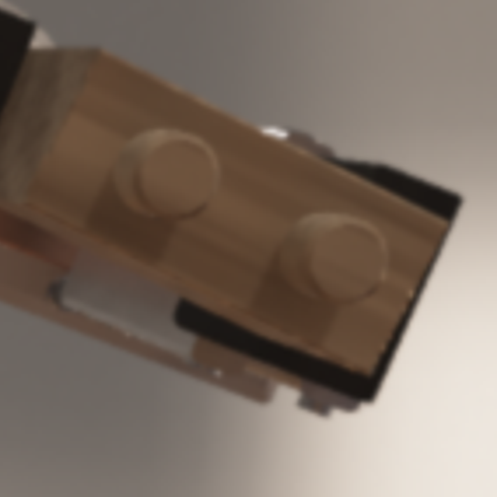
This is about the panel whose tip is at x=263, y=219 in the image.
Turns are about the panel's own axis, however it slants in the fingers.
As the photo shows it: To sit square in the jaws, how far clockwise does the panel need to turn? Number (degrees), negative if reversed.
-4
